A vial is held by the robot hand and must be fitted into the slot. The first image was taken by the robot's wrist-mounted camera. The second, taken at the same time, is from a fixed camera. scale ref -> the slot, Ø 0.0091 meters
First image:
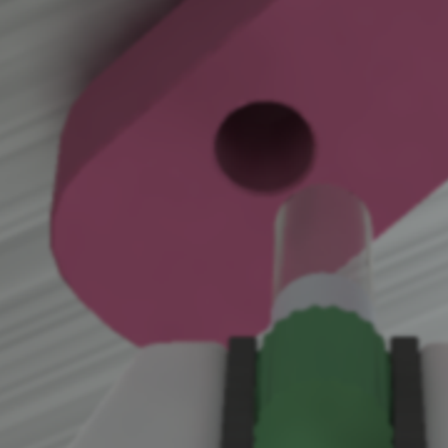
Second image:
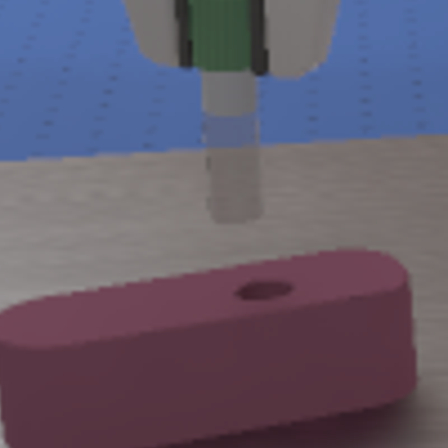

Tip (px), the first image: (323, 223)
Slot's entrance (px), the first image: (264, 148)
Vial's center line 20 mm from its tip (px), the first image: (323, 334)
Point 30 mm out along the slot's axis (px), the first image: (272, 304)
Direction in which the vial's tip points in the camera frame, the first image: [0.00, -0.40, 0.92]
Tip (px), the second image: (236, 216)
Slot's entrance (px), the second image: (263, 289)
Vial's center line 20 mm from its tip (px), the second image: (229, 92)
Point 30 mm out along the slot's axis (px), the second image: (245, 103)
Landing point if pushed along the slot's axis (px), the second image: (243, 282)
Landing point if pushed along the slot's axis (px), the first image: (318, 171)
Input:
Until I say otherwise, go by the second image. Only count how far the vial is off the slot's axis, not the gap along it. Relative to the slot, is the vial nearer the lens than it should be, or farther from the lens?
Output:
Farther
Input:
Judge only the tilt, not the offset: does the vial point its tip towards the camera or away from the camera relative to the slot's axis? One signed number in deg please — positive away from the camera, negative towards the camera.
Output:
1
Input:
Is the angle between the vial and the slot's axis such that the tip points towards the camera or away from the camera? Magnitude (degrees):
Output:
1° away
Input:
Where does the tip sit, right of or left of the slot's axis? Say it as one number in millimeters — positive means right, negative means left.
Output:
-3
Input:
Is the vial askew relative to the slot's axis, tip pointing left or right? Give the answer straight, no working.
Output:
Left
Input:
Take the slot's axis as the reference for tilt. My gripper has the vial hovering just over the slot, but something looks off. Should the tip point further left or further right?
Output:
Further right.
